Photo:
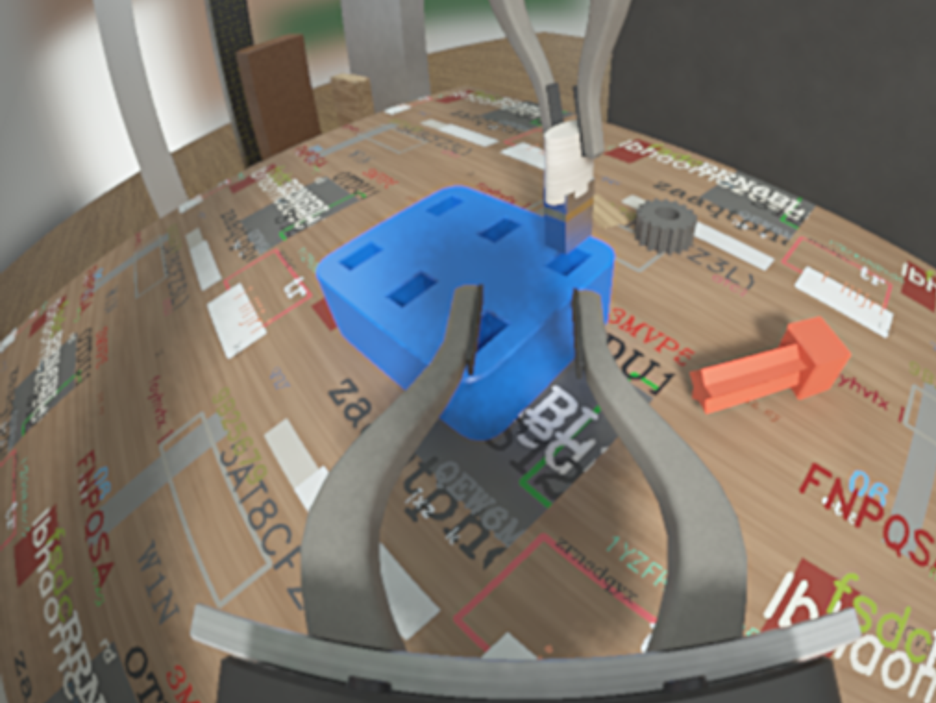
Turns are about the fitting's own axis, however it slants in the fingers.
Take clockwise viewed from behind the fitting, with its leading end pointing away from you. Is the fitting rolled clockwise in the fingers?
no
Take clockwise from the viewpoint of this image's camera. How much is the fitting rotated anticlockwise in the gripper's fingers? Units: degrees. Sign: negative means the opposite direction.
11
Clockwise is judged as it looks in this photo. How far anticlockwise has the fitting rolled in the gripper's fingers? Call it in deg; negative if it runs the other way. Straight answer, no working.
11
